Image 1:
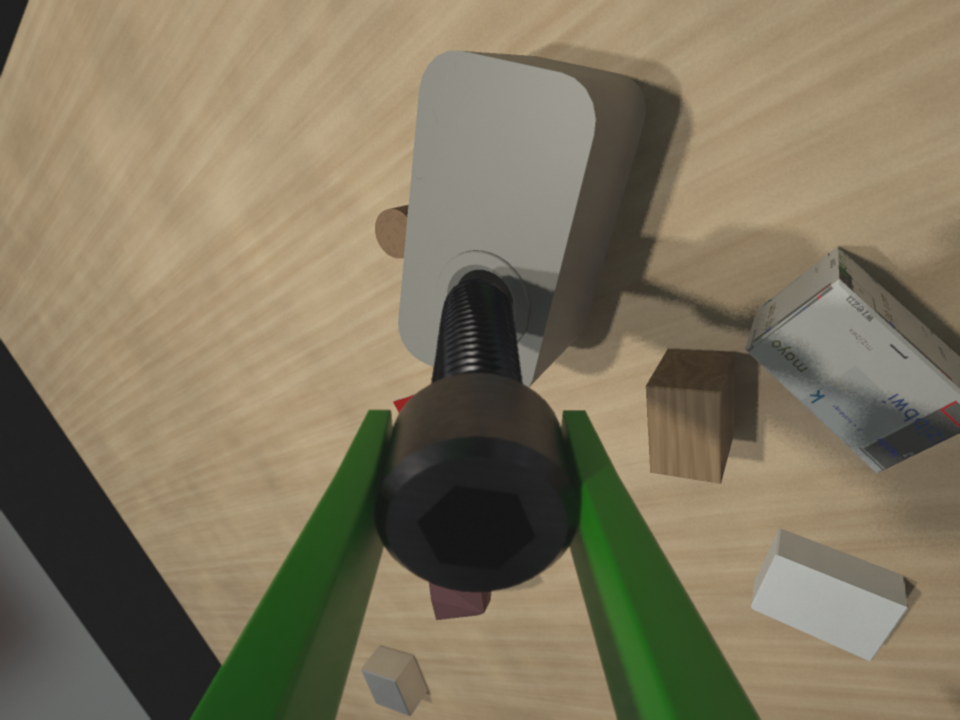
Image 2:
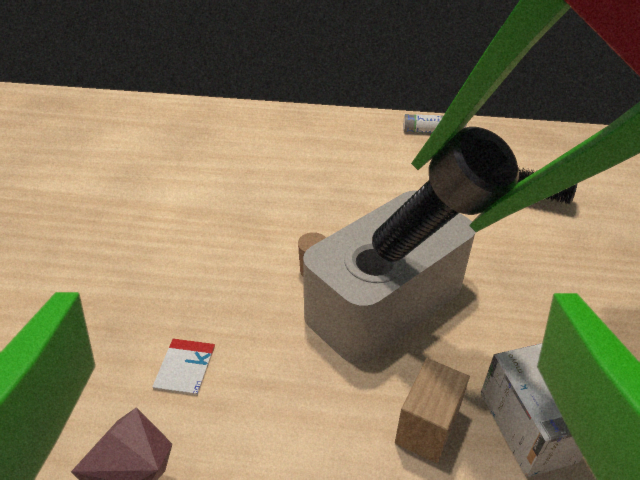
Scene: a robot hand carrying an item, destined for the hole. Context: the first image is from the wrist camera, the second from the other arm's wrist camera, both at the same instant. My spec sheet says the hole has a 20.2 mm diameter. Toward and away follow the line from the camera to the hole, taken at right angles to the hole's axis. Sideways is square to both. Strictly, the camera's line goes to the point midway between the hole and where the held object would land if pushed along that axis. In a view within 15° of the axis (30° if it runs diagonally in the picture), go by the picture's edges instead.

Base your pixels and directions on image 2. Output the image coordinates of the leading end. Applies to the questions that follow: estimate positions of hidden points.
(388, 245)

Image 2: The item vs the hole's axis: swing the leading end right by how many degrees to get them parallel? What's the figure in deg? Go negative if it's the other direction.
25

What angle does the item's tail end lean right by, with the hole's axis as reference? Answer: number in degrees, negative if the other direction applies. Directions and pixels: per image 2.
25

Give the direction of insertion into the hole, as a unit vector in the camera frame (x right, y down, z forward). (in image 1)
[0.49, -0.40, 0.78]

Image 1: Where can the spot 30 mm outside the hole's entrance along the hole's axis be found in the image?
(424, 340)

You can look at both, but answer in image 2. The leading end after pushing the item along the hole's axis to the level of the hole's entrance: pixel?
(386, 260)

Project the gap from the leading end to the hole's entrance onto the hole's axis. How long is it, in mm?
11.3 mm

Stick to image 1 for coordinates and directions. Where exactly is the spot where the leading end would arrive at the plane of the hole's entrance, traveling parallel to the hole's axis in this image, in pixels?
(495, 298)

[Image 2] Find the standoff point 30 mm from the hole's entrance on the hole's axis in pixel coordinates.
(379, 215)

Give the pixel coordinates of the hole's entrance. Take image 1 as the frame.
(480, 303)

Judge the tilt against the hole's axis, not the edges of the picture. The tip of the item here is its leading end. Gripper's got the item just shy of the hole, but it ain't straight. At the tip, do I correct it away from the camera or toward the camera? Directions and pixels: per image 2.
Toward

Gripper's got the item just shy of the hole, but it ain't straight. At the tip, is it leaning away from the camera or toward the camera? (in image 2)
Away

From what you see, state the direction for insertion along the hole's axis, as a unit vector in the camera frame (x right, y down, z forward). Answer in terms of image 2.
[-0.01, 0.74, 0.68]

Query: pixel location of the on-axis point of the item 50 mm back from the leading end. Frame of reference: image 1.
(477, 407)

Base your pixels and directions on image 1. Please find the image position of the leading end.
(477, 310)

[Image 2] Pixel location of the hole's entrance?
(375, 259)

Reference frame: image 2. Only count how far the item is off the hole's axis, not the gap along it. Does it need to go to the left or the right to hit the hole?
left

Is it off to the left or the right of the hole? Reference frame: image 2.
right

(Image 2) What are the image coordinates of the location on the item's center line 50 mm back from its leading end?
(442, 197)
